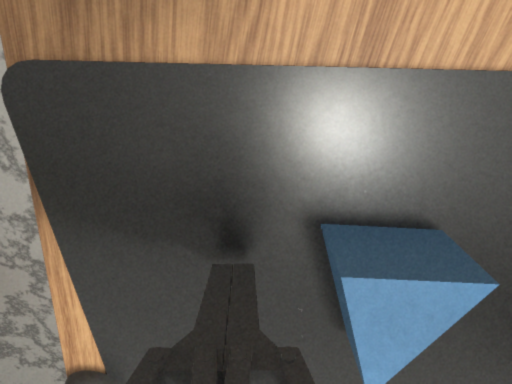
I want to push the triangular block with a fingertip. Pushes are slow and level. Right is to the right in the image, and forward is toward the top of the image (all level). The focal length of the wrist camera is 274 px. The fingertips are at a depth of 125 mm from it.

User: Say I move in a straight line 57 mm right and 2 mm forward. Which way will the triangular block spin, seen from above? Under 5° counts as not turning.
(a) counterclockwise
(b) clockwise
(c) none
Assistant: b

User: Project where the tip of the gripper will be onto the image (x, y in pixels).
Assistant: (357, 267)

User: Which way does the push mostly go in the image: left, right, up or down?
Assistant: right

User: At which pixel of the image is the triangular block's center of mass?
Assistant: (382, 294)
